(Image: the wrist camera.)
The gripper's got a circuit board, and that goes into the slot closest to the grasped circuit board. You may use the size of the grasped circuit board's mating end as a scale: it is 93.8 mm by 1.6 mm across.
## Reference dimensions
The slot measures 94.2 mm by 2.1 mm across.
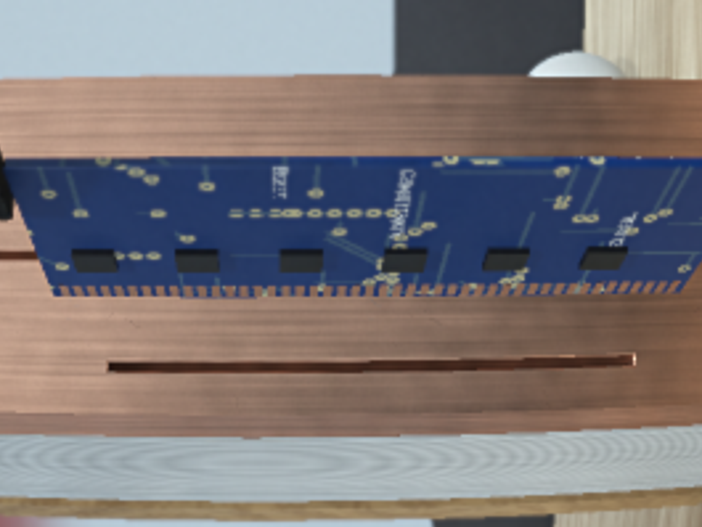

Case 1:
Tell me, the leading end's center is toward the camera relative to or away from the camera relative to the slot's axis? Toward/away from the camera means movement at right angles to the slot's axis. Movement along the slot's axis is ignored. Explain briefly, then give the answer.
Leading end at [374, 292], slot at [376, 365]
Gap along the axis ≈ 35.1 mm
Pushed straight in, it lands at [358, 373]
Its miss has a component of 11.1 px toward the camera
Scale that way ≈ 5.36 px/mm
Offset = 11.1 / 5.36 = 2.1 mm
=> Toward

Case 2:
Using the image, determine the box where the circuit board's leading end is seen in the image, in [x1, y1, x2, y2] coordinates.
[69, 283, 665, 297]

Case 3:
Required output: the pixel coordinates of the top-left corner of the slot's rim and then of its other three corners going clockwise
[119, 360], [623, 354], [624, 365], [118, 371]

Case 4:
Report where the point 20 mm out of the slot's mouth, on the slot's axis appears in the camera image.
[386, 322]

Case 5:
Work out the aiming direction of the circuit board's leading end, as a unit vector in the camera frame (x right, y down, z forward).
[0.01, 0.50, 0.87]
